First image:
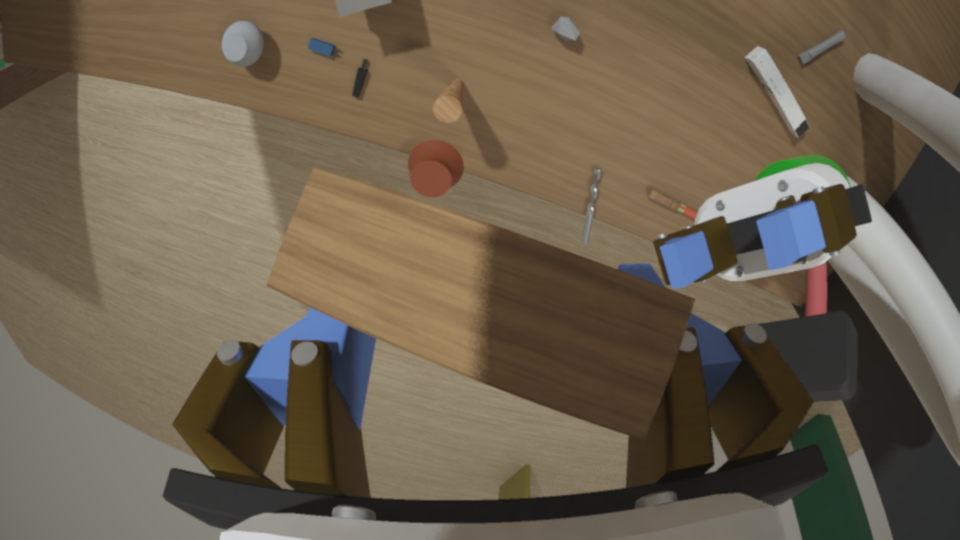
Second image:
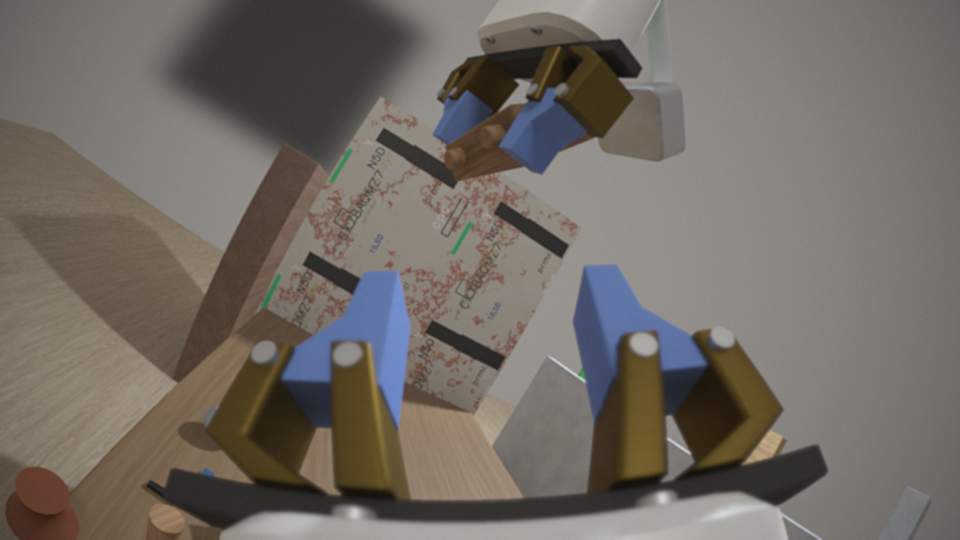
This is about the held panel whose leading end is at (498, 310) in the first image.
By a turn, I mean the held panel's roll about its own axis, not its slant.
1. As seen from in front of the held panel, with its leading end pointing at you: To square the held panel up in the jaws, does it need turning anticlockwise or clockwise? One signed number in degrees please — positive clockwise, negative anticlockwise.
23
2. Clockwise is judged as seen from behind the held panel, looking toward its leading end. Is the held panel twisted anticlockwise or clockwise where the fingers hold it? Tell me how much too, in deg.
23° clockwise
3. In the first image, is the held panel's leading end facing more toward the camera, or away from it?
away
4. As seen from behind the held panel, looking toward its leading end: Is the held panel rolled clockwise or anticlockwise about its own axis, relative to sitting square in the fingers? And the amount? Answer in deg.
23° clockwise
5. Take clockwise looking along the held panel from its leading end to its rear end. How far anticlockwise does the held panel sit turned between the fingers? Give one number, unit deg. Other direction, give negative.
23
